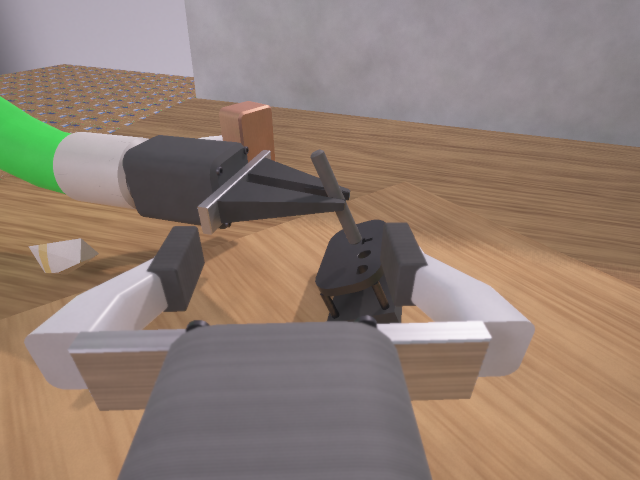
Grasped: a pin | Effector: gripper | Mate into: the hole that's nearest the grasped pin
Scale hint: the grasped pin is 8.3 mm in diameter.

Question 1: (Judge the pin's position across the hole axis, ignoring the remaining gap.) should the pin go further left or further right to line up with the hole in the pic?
further right

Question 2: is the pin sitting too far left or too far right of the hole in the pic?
too far left

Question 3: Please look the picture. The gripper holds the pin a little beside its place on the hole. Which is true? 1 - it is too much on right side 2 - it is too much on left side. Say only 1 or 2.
2
